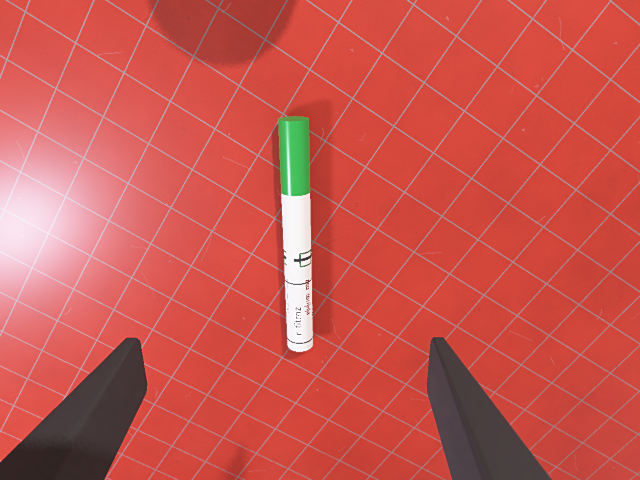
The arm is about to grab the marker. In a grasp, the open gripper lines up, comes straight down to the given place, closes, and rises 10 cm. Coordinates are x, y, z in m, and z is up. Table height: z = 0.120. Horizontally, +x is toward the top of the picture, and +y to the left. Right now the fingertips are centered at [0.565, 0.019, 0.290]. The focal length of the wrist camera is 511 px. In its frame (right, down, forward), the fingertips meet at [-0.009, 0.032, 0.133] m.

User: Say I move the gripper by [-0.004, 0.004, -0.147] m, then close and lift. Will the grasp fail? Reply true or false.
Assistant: true

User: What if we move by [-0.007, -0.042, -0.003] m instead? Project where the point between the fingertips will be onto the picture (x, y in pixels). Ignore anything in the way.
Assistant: [441, 376]
